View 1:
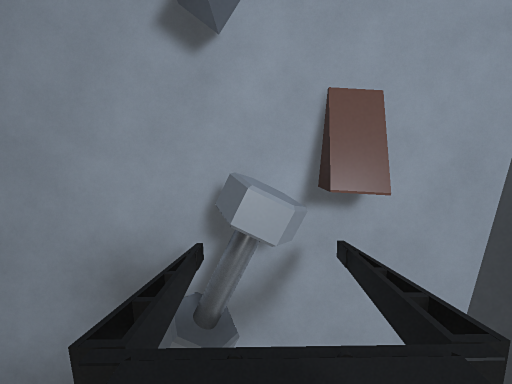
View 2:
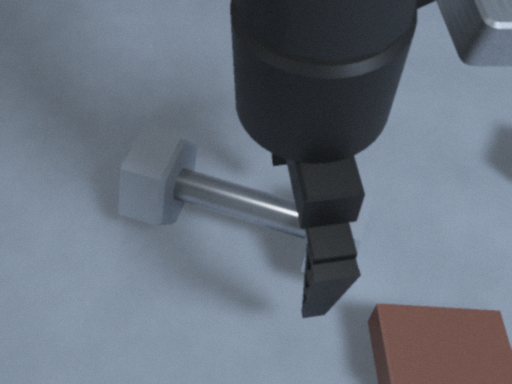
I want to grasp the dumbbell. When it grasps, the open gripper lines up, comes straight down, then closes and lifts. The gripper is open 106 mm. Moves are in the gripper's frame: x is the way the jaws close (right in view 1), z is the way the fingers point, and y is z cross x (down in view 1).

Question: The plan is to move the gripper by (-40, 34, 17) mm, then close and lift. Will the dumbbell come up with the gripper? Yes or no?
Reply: No
